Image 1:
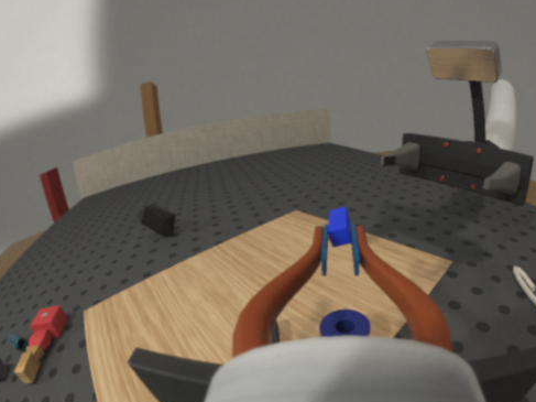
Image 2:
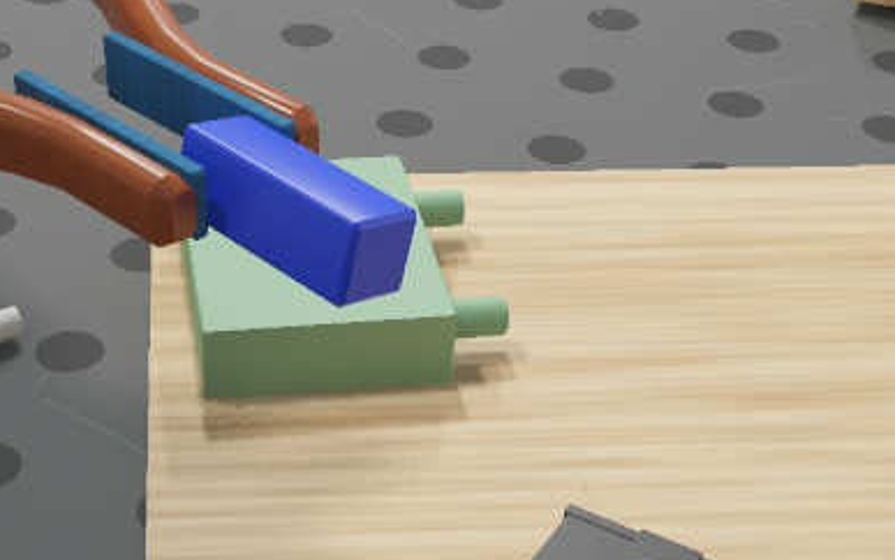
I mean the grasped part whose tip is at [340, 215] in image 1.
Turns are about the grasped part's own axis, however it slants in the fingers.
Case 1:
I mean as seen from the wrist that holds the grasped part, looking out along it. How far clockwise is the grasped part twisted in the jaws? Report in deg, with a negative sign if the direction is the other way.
-15
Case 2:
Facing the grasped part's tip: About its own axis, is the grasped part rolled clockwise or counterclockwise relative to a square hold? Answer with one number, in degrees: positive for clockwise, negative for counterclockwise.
15
